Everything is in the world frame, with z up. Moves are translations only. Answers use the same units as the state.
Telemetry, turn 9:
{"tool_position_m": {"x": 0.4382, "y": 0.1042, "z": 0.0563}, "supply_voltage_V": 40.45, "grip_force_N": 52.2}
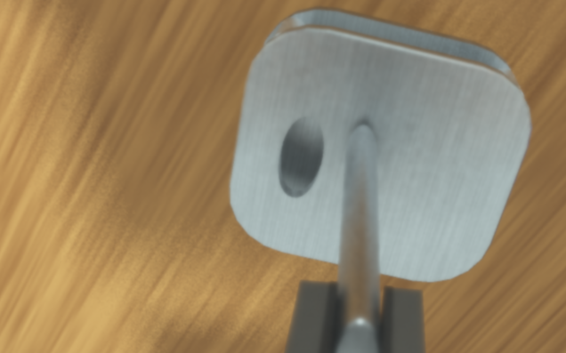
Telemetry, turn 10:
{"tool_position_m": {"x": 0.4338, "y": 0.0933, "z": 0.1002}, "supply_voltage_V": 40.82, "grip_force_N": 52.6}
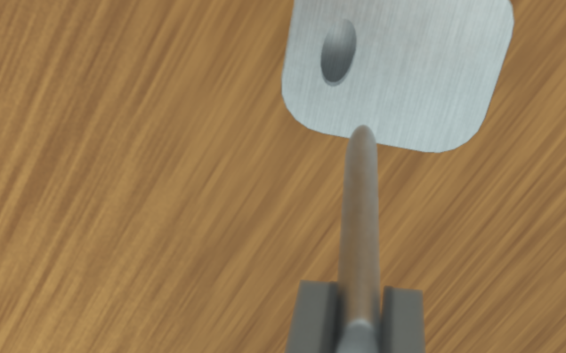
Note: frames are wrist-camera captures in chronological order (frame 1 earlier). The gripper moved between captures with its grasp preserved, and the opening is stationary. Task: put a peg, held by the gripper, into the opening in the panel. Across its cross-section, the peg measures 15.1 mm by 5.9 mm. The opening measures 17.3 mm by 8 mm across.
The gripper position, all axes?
{"x": 0.4338, "y": 0.0933, "z": 0.1002}
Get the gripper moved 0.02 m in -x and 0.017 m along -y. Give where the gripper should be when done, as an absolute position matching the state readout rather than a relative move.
{"x": 0.4138, "y": 0.0763, "z": 0.1002}
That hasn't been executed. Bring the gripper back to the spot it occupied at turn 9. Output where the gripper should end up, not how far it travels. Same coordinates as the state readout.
{"x": 0.4382, "y": 0.1042, "z": 0.0563}
